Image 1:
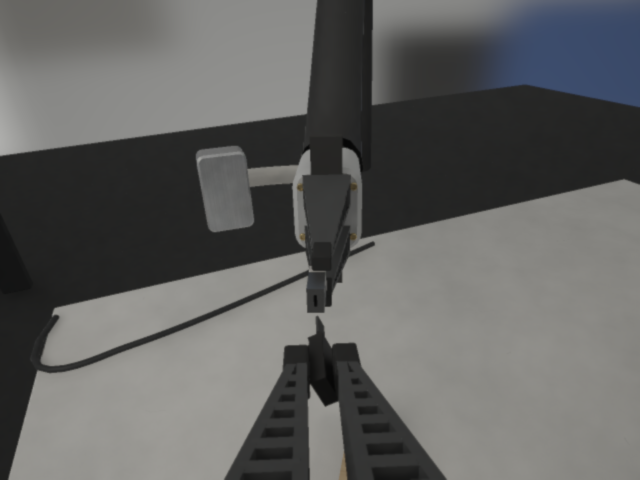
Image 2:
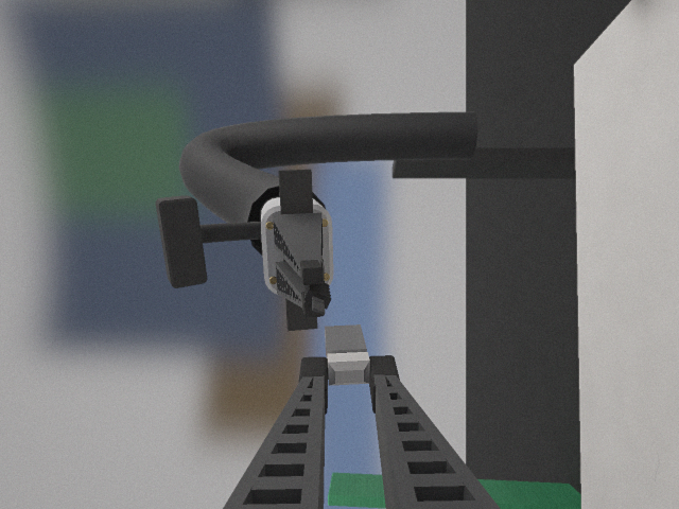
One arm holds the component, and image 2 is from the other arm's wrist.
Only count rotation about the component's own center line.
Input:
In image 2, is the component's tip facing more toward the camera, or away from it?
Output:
toward
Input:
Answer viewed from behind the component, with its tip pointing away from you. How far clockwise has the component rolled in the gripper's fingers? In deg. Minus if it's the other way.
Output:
-25
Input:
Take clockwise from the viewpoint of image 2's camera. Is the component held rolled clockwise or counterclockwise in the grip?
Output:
clockwise
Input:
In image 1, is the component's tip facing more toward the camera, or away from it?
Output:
away
